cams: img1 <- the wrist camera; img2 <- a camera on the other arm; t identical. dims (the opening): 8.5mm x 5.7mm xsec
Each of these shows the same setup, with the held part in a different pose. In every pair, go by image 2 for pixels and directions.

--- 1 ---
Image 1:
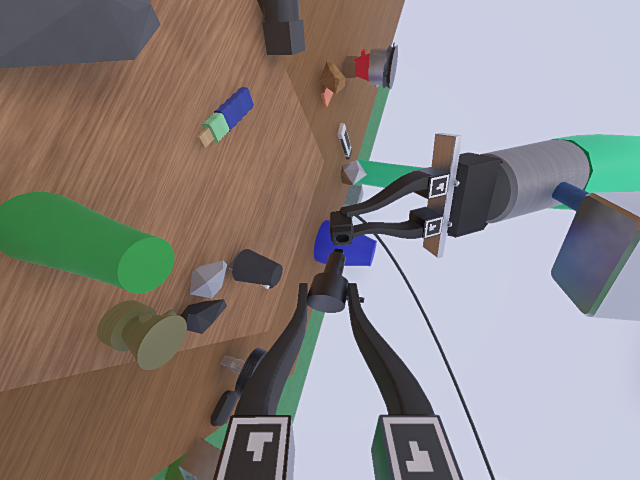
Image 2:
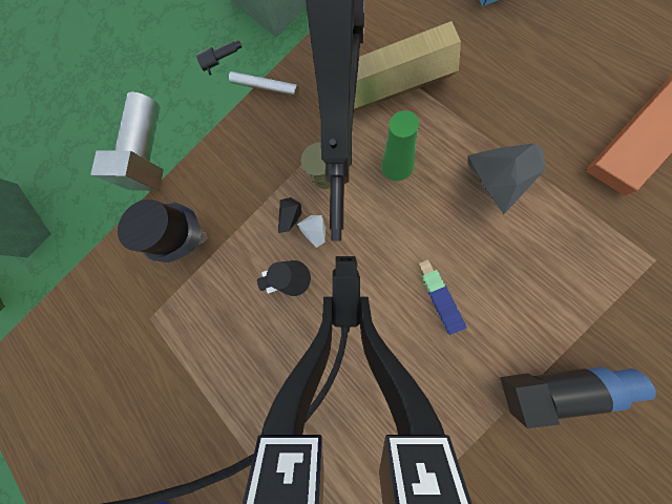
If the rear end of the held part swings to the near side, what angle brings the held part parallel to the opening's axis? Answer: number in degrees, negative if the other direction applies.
9
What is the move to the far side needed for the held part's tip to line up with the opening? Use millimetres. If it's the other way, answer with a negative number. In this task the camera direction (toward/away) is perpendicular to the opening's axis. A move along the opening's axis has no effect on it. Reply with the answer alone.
-2.9
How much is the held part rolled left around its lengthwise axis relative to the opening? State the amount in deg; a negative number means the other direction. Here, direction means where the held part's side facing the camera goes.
7
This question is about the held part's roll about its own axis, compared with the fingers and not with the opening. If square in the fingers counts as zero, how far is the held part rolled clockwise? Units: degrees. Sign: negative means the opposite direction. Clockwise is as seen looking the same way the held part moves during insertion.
0
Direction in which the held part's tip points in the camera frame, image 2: [-0.01, 1.00, 0.03]
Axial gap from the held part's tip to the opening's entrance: 8.4 mm

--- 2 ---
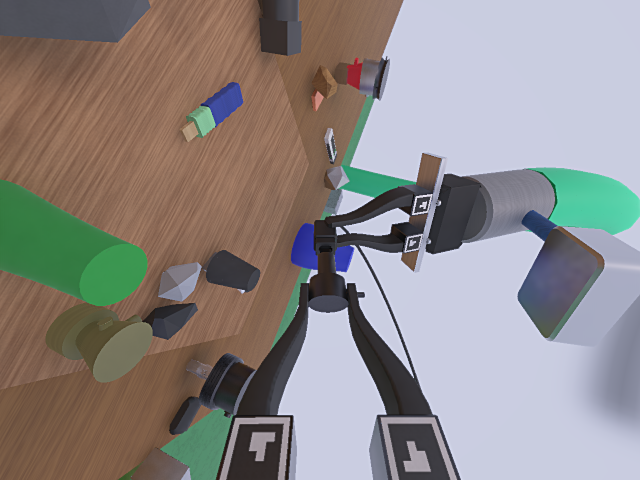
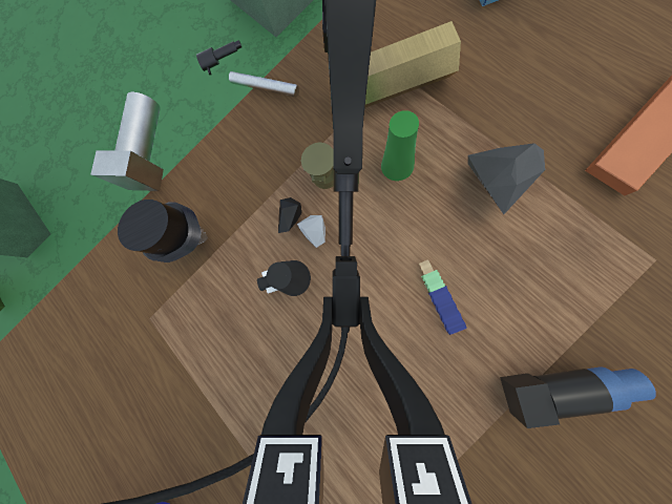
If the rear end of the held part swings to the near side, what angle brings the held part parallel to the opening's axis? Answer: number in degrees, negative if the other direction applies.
0
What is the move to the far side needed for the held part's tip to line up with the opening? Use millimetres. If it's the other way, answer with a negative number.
0.2
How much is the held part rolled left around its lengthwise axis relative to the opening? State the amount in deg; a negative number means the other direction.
0
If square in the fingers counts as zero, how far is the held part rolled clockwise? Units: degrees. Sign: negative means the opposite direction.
0
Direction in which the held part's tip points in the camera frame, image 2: [0.00, 0.98, 0.19]
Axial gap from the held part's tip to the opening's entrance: 2.0 mm
